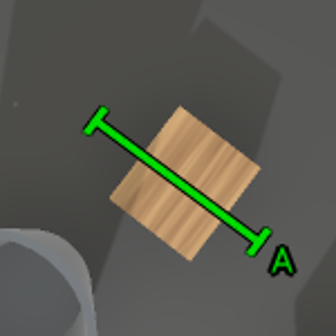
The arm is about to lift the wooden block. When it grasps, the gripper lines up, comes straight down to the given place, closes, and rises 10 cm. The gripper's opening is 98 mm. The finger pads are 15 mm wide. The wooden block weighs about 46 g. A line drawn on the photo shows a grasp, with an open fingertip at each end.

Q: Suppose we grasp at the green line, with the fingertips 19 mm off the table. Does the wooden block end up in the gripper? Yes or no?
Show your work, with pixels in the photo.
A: Open fingertips: (95, 120) and (258, 242)
Way in: clear.
The fingers overlap it by 10 mm from their tips.
Width at the pads: 47 mm
Once gripped, the pads press on it head-on.
Weight: about 46 g
Center of mass: (184, 181), 2 mm horizontally from the middle of where it's gripped
The pads can hold that.
Answer: Yes
